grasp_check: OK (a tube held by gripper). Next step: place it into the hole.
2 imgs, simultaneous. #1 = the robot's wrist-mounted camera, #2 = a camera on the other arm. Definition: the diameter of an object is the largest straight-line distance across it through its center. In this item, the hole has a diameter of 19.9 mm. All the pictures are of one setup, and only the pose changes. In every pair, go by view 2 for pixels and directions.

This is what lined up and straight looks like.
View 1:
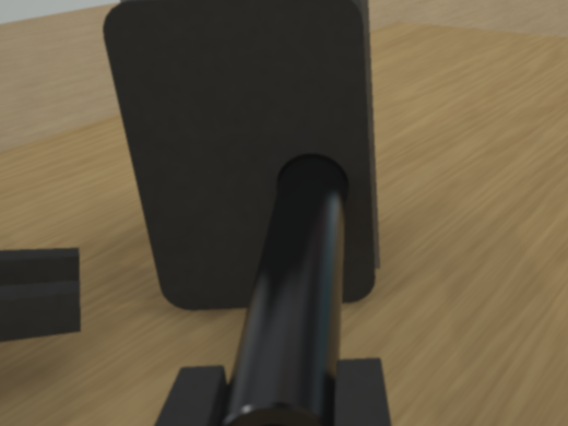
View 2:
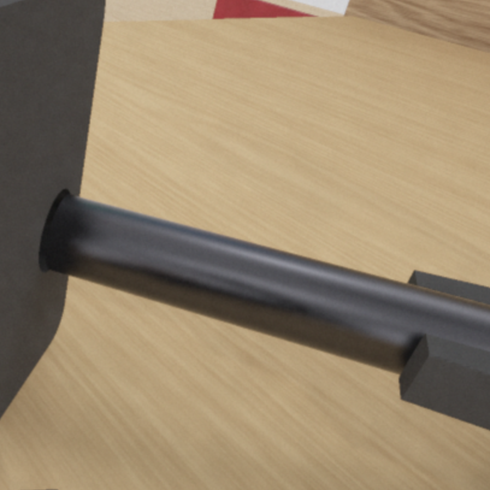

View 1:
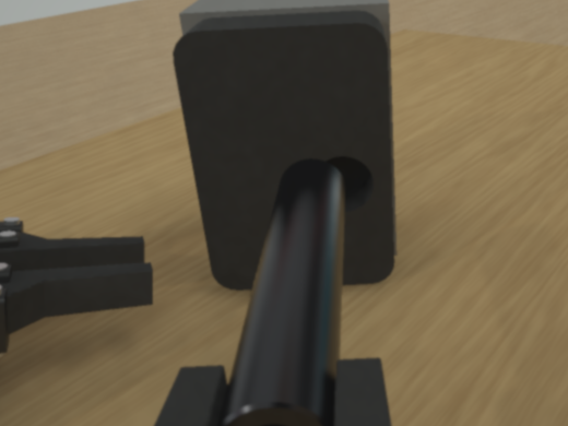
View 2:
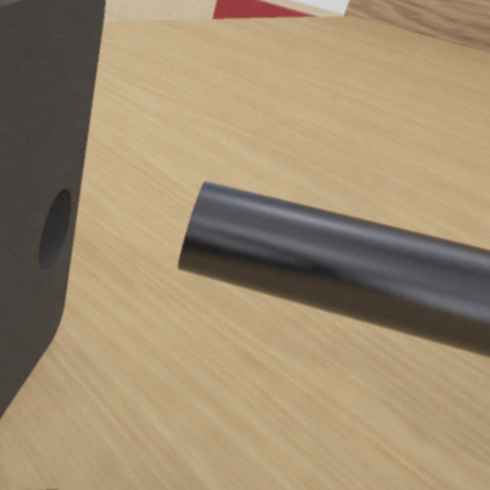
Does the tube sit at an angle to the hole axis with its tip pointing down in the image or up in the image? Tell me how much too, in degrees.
0°
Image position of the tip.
(191, 225)
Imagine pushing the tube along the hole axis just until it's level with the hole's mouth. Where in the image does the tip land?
(50, 188)
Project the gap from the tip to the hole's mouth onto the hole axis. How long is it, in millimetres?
30.0 mm

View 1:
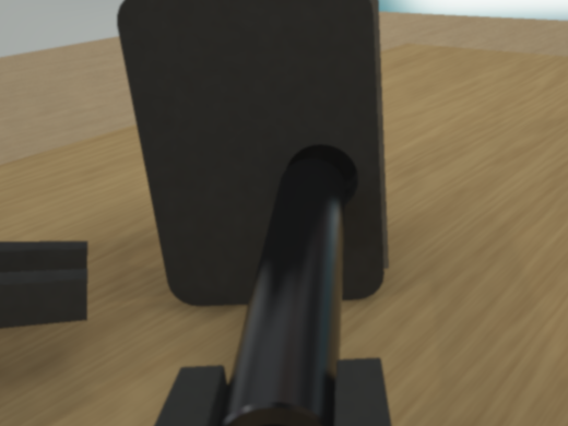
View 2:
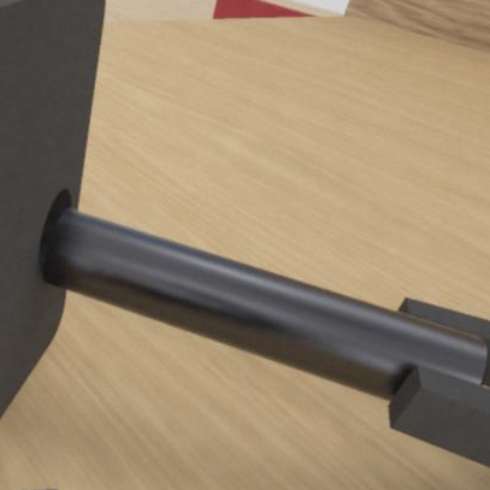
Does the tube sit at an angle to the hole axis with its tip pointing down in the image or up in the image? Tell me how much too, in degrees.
2° up
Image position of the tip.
(58, 245)
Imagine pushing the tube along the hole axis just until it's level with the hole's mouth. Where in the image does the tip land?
(50, 243)
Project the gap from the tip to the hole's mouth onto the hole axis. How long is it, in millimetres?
1.9 mm

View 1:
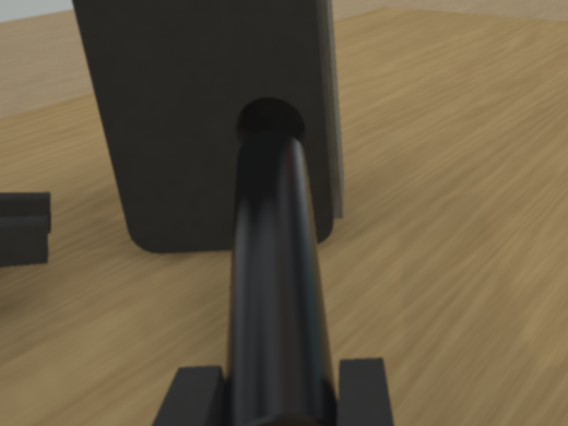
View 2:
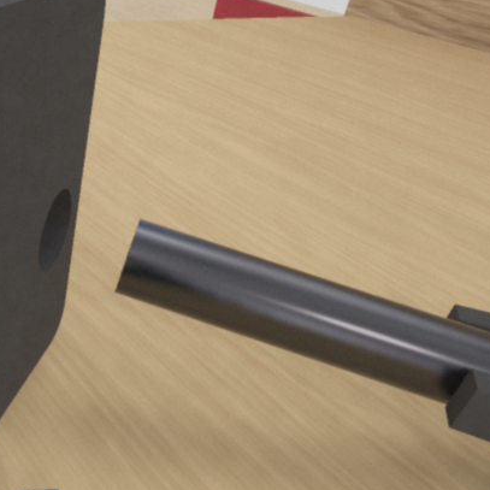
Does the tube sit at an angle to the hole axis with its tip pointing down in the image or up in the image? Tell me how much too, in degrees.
3° up
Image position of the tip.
(127, 255)
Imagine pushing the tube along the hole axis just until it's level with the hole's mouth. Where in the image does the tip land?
(57, 236)
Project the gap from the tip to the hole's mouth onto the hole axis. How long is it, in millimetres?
17.0 mm
